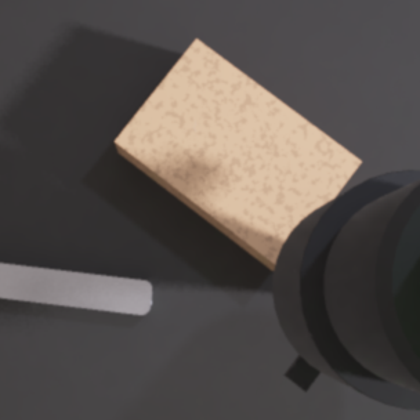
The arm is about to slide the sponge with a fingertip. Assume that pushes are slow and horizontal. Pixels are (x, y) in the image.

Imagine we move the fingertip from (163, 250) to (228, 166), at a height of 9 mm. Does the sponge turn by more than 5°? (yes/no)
no
